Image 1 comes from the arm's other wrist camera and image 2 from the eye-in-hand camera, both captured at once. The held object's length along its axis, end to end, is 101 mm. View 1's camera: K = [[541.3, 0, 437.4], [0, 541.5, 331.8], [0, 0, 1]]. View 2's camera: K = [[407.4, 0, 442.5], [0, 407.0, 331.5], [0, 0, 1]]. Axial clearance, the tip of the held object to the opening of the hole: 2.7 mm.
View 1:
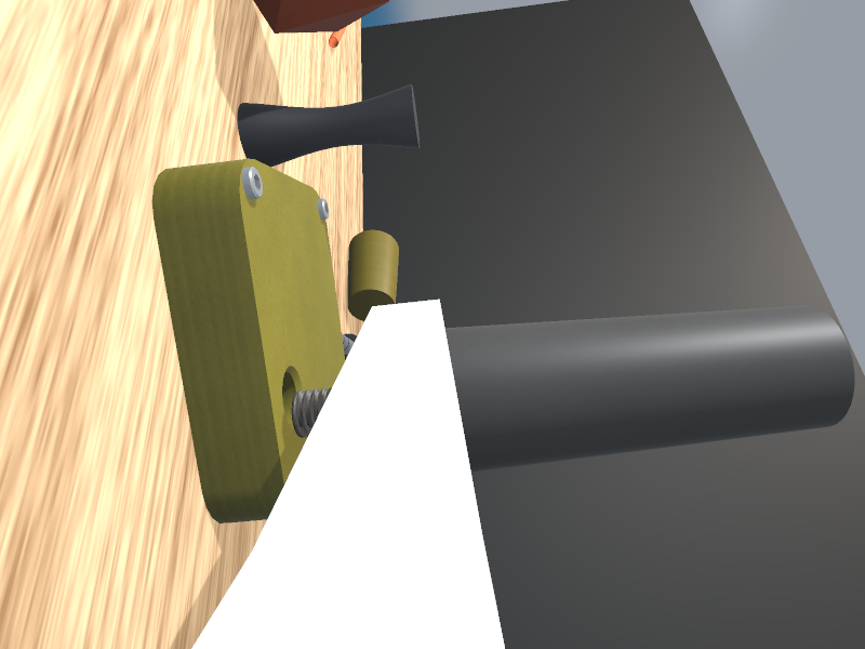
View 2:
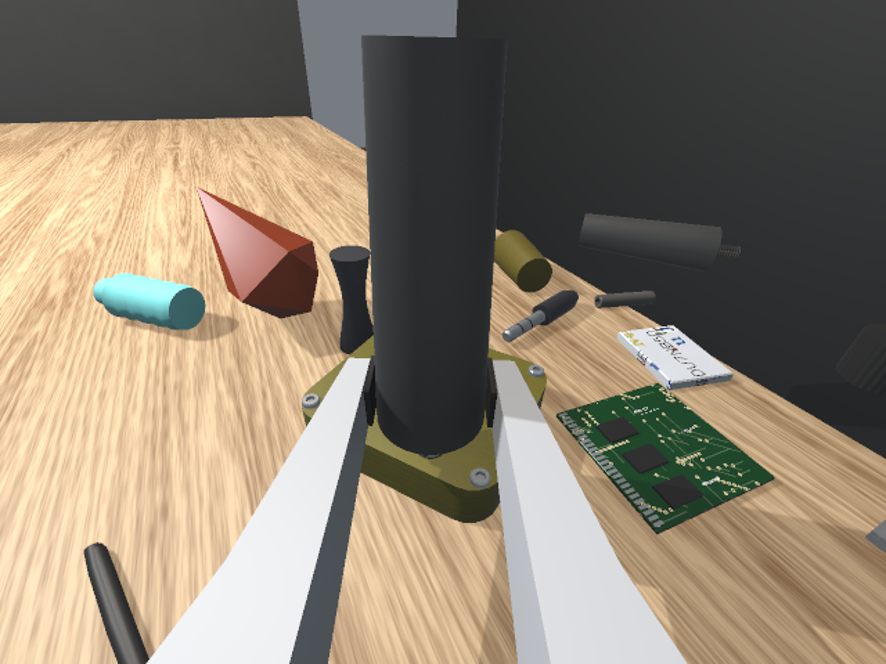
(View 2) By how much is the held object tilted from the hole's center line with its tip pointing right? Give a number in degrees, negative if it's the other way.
1
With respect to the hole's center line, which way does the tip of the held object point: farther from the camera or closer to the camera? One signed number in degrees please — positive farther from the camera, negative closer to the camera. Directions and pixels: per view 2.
1
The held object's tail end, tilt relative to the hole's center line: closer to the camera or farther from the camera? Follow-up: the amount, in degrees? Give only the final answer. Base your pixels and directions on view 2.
1° closer
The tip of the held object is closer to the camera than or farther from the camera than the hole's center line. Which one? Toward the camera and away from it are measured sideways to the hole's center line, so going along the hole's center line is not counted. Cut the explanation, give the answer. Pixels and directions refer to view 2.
closer
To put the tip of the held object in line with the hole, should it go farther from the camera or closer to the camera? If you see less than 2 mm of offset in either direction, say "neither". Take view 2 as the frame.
farther
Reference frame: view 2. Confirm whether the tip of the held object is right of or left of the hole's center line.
left
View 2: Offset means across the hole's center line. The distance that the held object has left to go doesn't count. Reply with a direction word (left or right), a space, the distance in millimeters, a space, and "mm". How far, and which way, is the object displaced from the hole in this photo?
left 0.8 mm
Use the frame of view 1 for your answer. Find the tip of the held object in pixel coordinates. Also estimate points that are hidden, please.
[299, 414]
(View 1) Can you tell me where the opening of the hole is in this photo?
[293, 397]
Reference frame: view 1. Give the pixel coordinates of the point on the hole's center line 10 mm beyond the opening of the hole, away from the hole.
[339, 393]
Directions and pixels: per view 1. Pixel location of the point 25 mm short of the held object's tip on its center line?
[420, 402]
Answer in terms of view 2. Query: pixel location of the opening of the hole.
[433, 436]
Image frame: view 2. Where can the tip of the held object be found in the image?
[430, 446]
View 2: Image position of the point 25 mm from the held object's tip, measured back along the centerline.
[431, 385]
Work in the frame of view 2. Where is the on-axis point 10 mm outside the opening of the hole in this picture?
[434, 414]
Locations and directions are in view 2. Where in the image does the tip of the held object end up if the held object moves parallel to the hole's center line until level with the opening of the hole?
[430, 452]
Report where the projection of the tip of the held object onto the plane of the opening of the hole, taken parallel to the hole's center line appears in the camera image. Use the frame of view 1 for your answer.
[286, 415]
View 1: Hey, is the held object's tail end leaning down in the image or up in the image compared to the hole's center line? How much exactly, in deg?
0°
